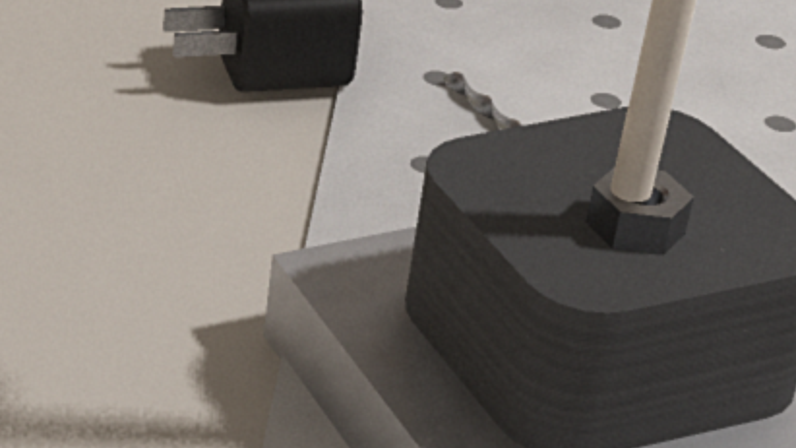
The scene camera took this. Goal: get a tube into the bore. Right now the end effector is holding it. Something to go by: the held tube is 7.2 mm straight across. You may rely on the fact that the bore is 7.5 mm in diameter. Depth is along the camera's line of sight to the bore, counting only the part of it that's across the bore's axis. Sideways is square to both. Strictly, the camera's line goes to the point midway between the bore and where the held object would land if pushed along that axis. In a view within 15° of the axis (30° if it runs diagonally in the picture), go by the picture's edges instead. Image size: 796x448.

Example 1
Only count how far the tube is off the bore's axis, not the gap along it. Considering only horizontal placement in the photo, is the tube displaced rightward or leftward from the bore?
It's displaced leftward.

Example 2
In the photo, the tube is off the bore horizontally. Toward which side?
The left side

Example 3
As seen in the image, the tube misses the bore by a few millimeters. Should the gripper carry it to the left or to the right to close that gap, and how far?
To the right, 2.2 mm

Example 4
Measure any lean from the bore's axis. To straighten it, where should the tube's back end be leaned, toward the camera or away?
It should be leaned away from the camera.

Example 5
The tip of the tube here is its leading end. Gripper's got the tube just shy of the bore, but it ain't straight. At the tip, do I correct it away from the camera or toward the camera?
Toward

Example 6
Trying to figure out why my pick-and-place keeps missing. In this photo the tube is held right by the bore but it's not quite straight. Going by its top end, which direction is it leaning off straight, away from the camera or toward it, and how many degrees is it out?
Toward the camera, 2°

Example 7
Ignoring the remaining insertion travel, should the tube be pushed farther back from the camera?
Yes.

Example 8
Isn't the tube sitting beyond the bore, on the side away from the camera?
No

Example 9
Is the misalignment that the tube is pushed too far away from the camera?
No
